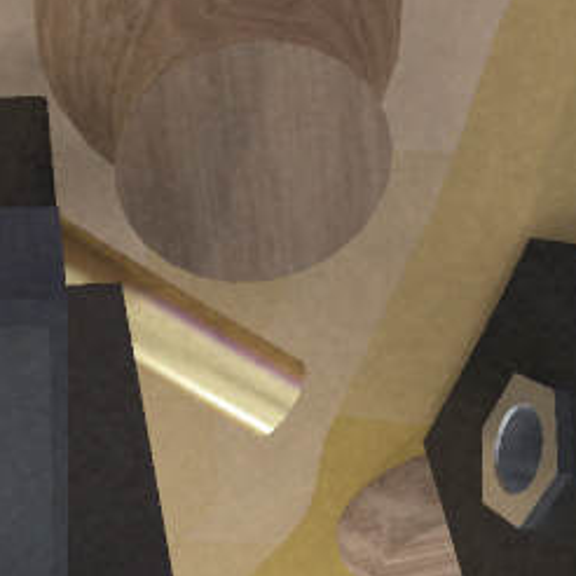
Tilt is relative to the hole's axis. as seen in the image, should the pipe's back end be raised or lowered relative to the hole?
it should be lowered.

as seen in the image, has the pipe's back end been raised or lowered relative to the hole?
it's been raised.

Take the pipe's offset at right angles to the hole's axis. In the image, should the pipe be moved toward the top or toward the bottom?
Bottom
